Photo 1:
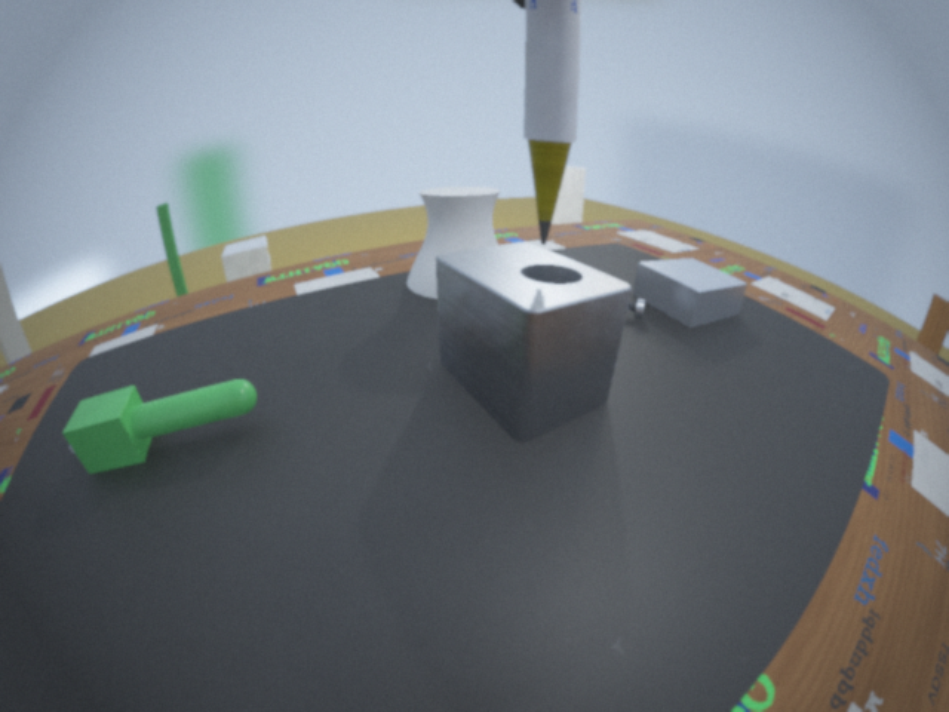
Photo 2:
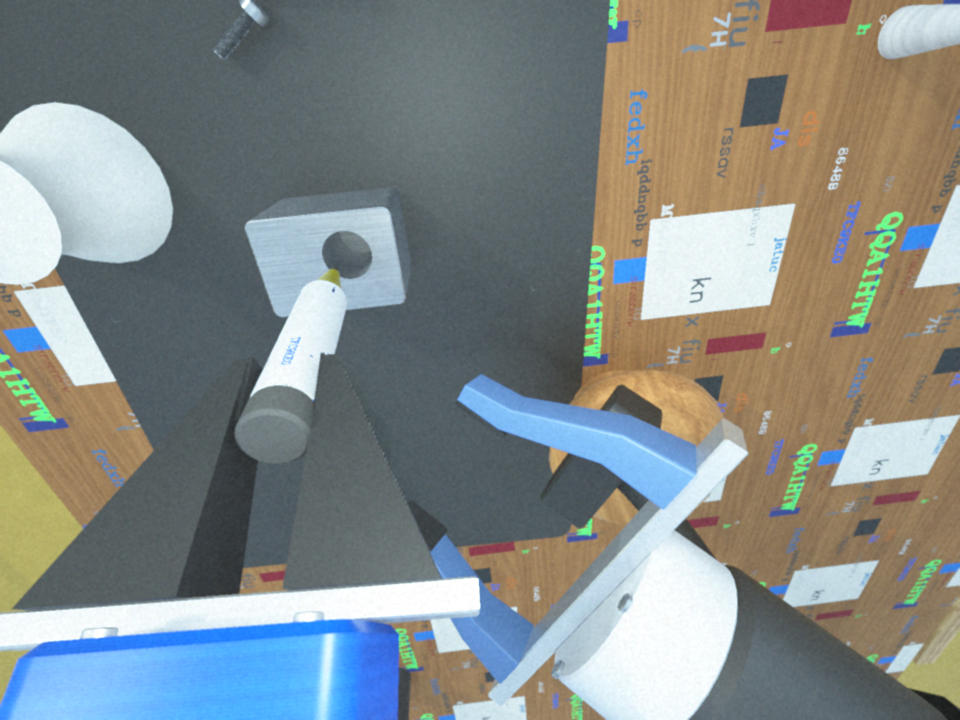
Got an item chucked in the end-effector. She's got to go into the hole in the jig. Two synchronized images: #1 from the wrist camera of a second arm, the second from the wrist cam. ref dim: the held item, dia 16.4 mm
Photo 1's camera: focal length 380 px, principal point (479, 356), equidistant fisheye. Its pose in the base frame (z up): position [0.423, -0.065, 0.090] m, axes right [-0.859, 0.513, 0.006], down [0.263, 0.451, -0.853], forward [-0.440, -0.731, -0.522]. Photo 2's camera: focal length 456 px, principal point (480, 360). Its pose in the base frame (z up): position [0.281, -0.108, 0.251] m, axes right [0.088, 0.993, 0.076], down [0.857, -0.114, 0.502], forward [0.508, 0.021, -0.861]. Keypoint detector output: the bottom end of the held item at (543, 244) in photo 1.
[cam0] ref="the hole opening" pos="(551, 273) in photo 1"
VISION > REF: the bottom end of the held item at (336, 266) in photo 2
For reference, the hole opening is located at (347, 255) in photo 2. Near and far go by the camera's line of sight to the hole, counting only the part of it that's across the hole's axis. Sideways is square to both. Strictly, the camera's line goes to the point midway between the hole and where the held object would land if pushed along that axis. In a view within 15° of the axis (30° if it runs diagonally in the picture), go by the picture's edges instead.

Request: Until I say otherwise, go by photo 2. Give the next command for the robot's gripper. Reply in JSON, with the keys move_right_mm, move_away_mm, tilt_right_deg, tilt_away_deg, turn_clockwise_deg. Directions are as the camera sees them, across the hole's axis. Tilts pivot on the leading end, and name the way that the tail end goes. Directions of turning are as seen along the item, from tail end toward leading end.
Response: {"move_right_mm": 1.6, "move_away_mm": -3.5, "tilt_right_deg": -4, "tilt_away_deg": 0, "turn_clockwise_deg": 0}
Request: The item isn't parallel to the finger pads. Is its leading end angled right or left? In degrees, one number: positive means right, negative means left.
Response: -4
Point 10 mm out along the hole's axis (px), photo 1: (553, 245)
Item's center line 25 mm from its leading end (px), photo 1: (548, 171)
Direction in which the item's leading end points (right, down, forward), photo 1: [0.00, 0.82, 0.58]
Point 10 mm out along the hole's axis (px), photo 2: (343, 262)
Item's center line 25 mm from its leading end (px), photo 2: (327, 290)
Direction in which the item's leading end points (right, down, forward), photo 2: [-0.14, -0.53, 0.84]
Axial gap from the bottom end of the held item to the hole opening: 10 mm
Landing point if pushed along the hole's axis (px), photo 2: (340, 259)
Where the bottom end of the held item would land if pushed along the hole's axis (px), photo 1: (541, 271)
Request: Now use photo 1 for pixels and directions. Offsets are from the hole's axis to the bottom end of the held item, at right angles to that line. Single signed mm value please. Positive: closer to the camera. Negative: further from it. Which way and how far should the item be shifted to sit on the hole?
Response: 2
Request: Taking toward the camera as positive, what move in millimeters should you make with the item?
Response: 2 mm
